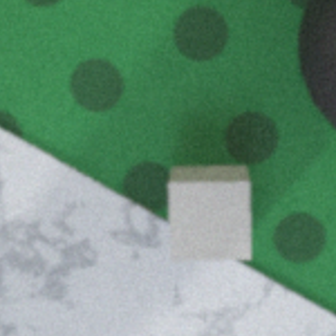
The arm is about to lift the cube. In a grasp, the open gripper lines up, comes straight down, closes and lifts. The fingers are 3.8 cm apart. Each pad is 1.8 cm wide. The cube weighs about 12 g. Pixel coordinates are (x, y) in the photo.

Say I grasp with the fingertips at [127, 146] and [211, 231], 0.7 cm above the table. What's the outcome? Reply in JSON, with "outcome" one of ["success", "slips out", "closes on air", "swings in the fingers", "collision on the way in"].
{"outcome": "collision on the way in"}
